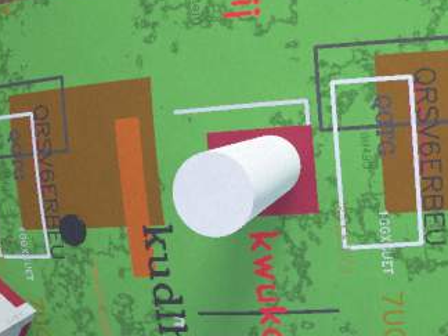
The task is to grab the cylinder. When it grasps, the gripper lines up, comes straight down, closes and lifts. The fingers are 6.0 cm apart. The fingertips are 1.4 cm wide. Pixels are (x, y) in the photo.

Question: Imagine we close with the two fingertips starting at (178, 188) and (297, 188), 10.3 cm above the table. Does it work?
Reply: Yes
